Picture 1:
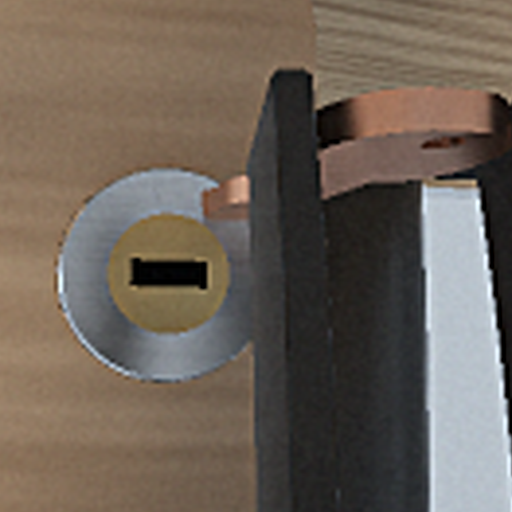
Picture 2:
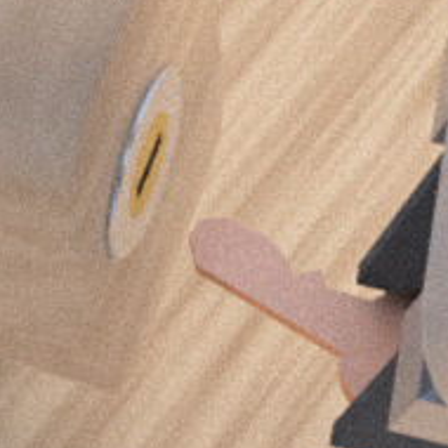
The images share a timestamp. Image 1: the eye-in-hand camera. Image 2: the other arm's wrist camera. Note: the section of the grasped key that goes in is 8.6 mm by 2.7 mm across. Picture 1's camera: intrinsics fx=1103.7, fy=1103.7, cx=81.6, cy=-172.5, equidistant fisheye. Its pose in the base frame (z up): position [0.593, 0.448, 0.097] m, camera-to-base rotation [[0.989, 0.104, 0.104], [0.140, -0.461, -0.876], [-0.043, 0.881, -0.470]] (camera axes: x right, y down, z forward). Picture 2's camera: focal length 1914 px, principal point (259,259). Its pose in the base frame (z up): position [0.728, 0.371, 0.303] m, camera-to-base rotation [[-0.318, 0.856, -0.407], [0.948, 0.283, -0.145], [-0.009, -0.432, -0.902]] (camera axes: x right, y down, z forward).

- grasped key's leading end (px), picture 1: (219,209)
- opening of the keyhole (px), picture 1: (169,273)
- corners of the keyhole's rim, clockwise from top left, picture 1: (130,258), (207,261), (207,288), (129,286)
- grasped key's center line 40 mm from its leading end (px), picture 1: (448,119)
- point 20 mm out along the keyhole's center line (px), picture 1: (211,257)
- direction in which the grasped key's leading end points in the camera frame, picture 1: [-0.38, 0.47, 0.80]
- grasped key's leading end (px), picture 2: (194,231)
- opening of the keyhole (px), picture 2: (148,164)
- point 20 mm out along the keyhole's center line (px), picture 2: (295,208)
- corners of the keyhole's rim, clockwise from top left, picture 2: (160,129), (161,141), (137,200), (135,189)
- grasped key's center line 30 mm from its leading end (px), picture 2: (389,348)
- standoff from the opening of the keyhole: 7.4 mm
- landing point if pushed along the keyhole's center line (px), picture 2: (141,215)
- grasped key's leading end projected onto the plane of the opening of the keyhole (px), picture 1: (203,218)
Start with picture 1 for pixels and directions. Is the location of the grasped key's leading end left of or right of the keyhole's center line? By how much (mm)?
right, 4.3 mm
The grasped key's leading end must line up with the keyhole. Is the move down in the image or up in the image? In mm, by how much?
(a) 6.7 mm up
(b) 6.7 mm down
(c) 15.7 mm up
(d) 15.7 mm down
b
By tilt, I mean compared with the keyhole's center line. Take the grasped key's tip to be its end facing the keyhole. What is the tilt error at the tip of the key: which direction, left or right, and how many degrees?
Left, 14.2°
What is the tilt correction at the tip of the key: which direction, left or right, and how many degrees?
Right, 14.2°
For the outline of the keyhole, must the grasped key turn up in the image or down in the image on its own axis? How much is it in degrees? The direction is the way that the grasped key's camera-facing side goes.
up, 0.5 degrees
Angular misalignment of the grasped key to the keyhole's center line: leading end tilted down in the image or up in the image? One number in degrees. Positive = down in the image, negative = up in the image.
2.3
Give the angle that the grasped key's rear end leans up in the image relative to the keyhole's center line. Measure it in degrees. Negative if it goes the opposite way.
2.3
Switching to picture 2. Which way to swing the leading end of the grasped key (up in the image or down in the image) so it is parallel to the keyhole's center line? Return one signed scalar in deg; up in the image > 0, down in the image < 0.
-14.0
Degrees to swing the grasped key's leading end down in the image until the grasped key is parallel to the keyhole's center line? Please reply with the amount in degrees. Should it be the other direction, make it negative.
14.0
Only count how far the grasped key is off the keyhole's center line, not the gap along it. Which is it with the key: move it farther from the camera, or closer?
Move it closer to the camera, 4.5 mm.
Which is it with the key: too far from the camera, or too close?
Too far from the camera, 4.5 mm.
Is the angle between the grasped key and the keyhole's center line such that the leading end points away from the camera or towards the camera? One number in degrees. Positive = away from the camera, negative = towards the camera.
3.5
